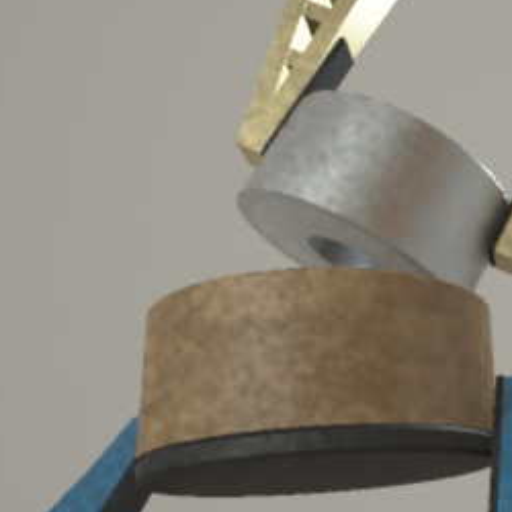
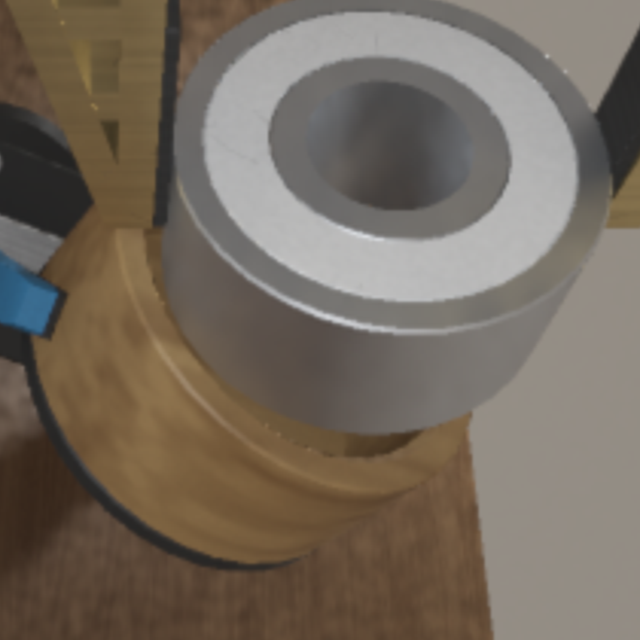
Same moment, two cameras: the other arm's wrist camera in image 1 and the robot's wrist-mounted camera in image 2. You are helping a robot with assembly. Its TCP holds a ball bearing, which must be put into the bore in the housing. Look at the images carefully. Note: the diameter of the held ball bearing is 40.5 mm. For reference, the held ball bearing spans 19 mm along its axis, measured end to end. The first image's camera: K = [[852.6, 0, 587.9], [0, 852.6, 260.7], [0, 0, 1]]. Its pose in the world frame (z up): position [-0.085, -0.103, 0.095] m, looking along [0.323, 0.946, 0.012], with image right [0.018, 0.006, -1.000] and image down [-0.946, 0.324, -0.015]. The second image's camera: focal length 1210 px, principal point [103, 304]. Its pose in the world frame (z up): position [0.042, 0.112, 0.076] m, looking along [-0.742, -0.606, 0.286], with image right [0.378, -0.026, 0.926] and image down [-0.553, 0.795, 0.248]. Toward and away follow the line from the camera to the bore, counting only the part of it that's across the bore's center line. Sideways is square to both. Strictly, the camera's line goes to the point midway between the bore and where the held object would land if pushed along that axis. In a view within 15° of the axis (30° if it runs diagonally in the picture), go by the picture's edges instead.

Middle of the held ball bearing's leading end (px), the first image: [350, 262]
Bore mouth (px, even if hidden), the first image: [327, 319]
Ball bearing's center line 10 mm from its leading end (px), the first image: [379, 212]
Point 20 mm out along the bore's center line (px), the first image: [327, 201]
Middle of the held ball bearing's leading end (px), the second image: [352, 261]
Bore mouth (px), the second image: [306, 289]
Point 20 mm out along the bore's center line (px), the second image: [423, 187]
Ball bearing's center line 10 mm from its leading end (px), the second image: [370, 204]
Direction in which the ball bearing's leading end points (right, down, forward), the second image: [0.00, 0.53, 0.85]
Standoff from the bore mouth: 11 mm
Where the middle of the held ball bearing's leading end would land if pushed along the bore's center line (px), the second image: [292, 313]
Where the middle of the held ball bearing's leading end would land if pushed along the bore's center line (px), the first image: [351, 325]

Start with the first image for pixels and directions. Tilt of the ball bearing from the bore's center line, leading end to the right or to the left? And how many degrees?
29.2° left

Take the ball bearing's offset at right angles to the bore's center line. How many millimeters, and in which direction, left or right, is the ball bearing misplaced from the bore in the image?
4 mm, right

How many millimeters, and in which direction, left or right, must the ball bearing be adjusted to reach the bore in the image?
4 mm, left

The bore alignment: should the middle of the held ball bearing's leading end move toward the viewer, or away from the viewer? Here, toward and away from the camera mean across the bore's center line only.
Toward

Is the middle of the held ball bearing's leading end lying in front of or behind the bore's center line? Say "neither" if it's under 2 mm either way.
Behind
